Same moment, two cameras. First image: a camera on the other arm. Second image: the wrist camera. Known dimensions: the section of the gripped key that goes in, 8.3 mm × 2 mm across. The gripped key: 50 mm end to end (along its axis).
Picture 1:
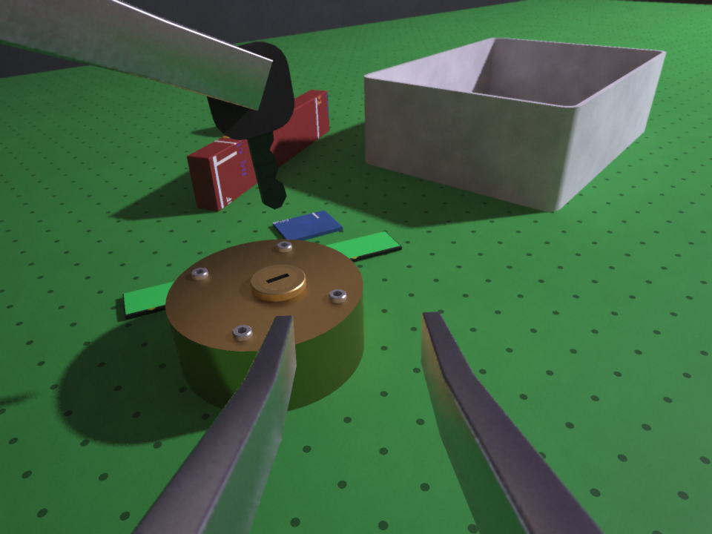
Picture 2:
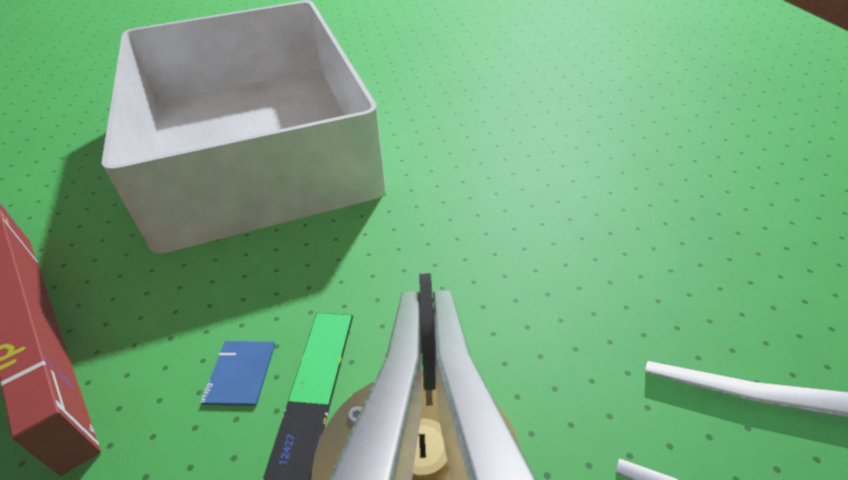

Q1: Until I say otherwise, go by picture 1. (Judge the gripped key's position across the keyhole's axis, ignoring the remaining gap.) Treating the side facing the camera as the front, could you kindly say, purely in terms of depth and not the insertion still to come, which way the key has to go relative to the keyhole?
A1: Toward the back
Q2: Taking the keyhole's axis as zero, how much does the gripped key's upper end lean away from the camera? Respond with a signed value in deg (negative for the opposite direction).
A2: -3
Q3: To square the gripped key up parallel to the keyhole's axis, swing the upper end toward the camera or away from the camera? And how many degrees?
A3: Away, 3°
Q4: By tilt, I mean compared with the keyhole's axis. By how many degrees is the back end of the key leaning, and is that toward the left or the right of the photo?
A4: 5°, toward the left.
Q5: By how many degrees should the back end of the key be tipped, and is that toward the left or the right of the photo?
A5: 5°, toward the right.
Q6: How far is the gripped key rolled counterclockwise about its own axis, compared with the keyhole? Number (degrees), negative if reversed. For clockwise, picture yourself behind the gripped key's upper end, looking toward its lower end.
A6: -1
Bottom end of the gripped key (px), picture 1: x=276, y=207
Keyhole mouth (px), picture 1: x=277, y=278
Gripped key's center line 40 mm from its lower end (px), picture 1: x=249, y=83
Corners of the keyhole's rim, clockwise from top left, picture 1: x=265, y=280, x=287, y=273, x=289, y=276, x=268, y=283
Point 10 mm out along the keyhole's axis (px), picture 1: x=274, y=254
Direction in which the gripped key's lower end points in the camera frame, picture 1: [0.11, 0.80, 0.58]
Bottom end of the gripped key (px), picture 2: x=428, y=396
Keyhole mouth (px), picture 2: x=422, y=445
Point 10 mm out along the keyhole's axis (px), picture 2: x=421, y=431
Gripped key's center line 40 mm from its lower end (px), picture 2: x=427, y=326
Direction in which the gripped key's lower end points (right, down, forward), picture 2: [0.02, 0.65, 0.76]
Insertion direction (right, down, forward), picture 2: [0.04, 0.72, 0.69]
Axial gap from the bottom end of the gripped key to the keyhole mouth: 29.1 mm
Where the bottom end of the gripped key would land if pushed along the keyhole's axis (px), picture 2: x=431, y=441
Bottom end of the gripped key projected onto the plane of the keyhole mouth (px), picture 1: x=285, y=281
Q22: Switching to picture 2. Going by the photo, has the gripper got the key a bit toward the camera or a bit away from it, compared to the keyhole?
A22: A bit away from the camera, 1.4 mm.
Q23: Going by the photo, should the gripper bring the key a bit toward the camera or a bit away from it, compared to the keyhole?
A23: A bit toward the camera, 1.4 mm.
